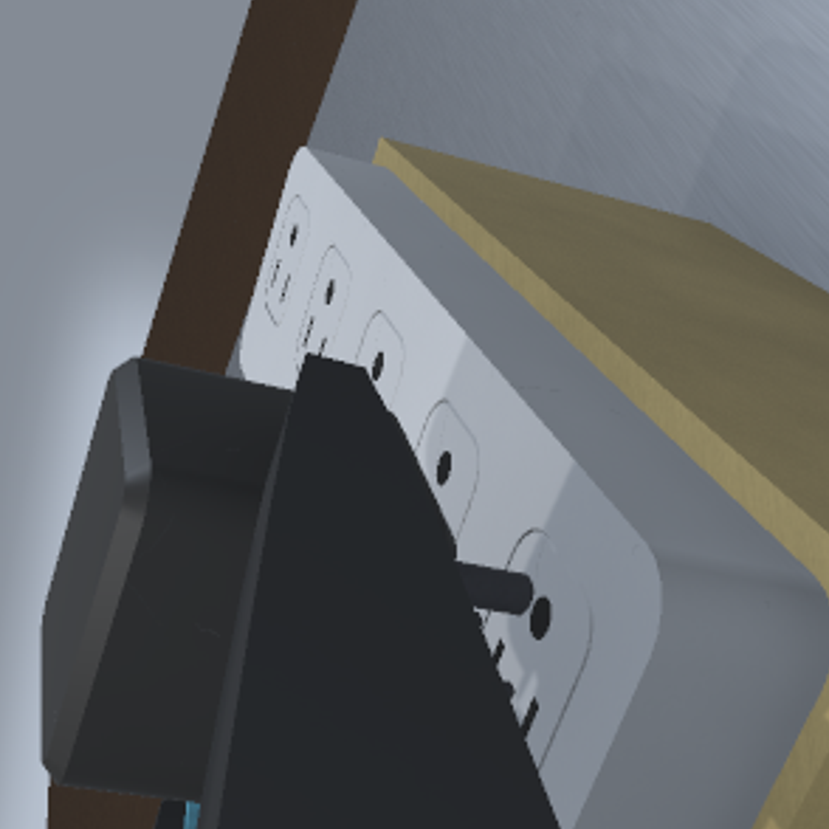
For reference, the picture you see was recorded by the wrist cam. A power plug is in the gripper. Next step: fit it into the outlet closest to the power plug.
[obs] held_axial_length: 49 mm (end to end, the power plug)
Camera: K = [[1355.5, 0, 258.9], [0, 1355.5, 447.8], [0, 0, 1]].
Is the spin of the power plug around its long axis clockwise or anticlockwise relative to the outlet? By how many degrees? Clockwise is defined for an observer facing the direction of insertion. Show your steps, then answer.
Across its leading end, its midline runs from [479, 692] to [533, 578]
Matched to the outlet, that would run from [481, 696] to [531, 574]
So it's rolled about 5° clockwise
Answer: 5 degrees clockwise

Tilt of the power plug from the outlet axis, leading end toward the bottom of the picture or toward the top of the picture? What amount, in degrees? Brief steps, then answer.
Leading end at [505, 636]
30 mm back along its center line: [254, 593]
If it were straight, that would be at [253, 594]
The difference has a component of 1.2 px toward the top of the picture
At about 9.34 px/mm, that's 1.2 / 9.34 = 0.1 mm
Its tail end leans asin(0.1 / 30) = 0° that way
Answer: 0 degrees

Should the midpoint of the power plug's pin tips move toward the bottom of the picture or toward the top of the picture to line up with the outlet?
down

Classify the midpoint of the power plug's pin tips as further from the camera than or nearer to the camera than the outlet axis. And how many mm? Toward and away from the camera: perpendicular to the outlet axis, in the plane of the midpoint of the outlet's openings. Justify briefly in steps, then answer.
Leading end at [505, 636], outlet at [523, 659]
Gap along the axis ≈ 7.1 mm
Pushed straight in, it lands at [562, 646]
Its miss has a component of 36.2 px nearer to the camera
Scale that way ≈ 4.01 px/mm
Offset = 36.2 / 4.01 = 9.0 mm
Answer: 9.0 mm nearer
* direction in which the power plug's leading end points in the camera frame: [0.95, 0.19, 0.26]
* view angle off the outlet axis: 63 degrees
